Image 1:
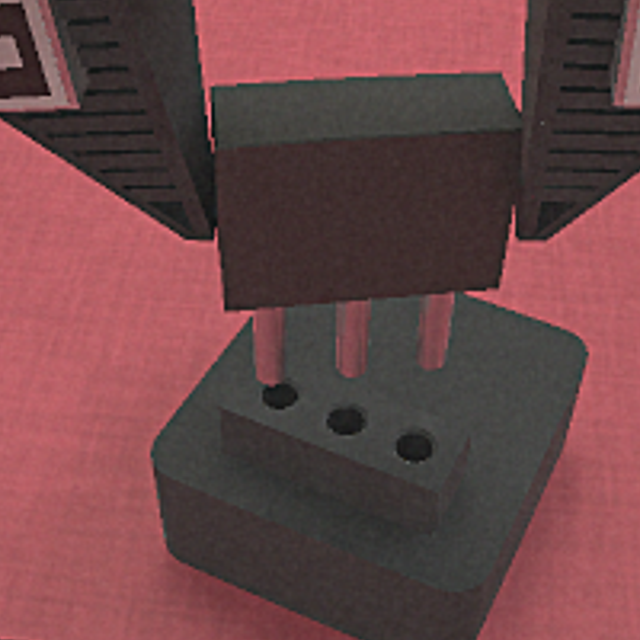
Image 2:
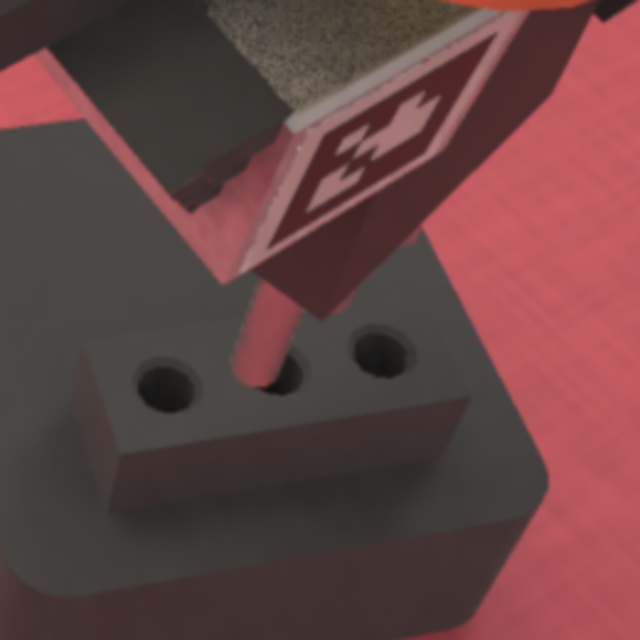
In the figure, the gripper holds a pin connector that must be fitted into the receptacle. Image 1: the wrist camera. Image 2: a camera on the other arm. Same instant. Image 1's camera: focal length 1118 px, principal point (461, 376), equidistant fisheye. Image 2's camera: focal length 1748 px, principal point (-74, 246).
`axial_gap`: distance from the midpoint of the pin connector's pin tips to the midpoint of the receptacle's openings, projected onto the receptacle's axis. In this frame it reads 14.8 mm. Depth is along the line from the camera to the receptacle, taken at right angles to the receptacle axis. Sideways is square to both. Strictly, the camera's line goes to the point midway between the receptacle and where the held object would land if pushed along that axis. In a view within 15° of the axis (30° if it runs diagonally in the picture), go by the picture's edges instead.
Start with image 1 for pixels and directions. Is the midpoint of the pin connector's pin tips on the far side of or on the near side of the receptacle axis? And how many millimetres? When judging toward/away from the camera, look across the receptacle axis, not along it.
2 mm to the near side

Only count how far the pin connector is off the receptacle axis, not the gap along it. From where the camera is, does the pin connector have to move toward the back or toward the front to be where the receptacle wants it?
back

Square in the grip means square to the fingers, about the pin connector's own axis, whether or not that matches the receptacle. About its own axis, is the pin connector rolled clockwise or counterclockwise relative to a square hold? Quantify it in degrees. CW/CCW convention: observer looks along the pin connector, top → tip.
12° counterclockwise

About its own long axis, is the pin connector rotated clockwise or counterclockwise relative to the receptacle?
counterclockwise

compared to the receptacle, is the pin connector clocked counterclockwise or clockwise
counterclockwise

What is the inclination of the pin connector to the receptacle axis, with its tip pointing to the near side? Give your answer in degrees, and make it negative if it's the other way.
-2

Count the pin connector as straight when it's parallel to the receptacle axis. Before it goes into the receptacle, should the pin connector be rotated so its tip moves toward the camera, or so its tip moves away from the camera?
It should be rotated so its tip moves toward the camera.
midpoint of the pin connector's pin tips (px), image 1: (351, 365)
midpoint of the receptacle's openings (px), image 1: (345, 418)
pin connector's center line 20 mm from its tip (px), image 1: (356, 267)
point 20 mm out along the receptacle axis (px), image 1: (350, 328)
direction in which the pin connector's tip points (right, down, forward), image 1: [-0.11, 0.66, 0.75]
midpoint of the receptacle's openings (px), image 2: (276, 368)
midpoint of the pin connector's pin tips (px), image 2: (327, 294)
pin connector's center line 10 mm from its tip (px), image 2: (353, 231)
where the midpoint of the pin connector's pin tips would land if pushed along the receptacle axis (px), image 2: (295, 382)
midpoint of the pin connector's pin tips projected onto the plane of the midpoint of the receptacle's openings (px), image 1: (348, 430)

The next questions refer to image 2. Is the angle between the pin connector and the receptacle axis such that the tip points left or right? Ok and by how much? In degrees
2° left
